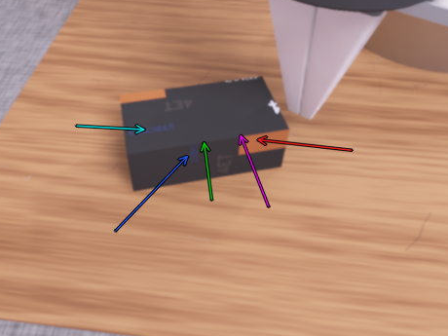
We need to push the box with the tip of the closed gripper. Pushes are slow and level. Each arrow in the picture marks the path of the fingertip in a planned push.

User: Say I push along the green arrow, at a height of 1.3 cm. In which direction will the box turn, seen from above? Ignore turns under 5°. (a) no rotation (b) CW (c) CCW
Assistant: a
